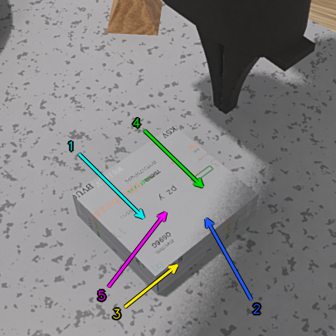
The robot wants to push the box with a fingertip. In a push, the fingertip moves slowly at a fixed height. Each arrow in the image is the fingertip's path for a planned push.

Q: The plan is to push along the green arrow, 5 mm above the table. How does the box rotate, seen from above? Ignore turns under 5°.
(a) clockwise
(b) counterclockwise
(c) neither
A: a
